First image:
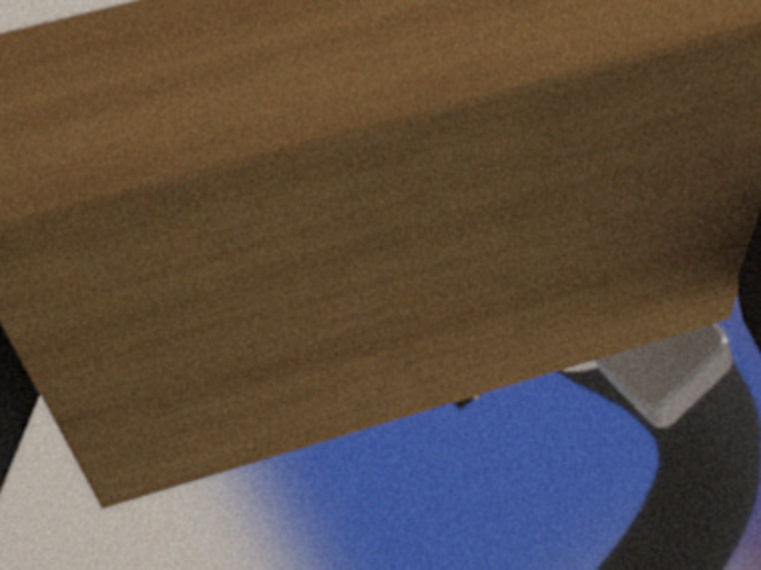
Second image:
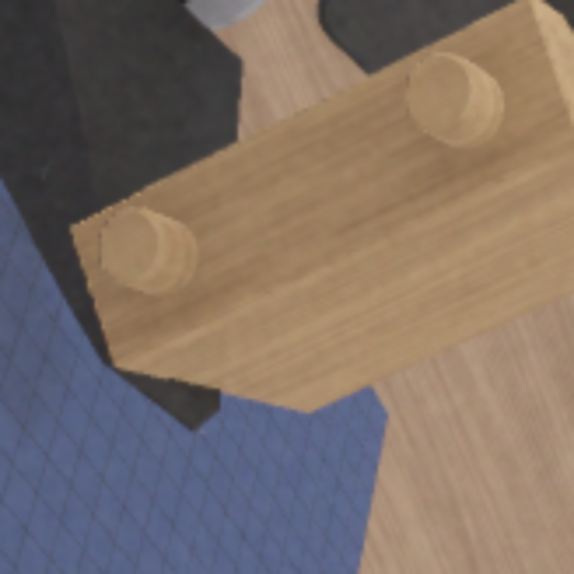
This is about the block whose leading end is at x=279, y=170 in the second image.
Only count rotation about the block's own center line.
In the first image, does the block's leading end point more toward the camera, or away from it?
away
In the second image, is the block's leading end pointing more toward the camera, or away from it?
toward
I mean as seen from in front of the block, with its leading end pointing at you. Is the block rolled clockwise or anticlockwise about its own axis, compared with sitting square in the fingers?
clockwise
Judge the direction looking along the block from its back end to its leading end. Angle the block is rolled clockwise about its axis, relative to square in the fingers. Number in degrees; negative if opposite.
-15
